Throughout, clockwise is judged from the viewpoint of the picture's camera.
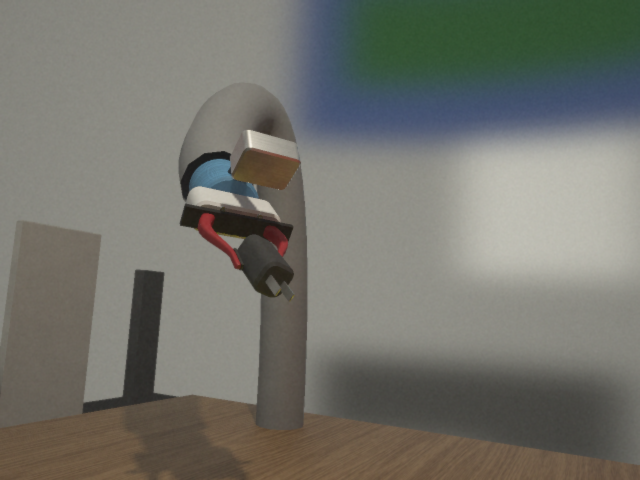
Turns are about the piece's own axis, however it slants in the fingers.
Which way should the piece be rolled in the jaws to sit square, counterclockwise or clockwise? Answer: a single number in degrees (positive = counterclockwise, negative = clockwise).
18
